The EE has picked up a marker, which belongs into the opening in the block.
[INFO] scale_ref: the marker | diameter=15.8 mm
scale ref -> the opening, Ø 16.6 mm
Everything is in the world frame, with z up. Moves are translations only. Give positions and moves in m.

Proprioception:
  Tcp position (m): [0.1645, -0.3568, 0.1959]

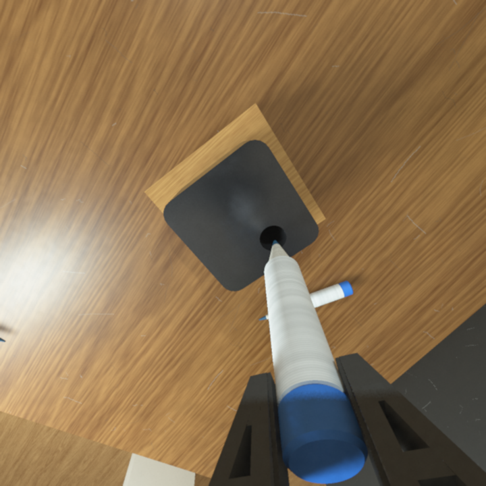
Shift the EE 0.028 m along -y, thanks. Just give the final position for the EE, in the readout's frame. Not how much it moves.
[0.1645, -0.3848, 0.1959]
